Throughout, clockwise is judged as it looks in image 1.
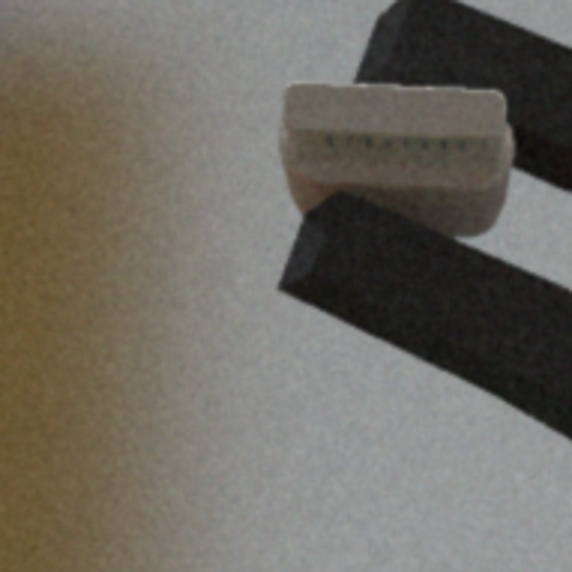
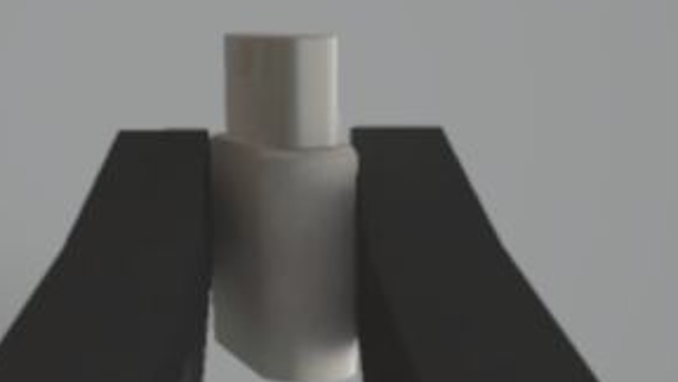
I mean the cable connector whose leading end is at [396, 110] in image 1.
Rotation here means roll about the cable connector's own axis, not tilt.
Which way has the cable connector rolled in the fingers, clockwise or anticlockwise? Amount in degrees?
19° anticlockwise

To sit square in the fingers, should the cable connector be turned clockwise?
Yes
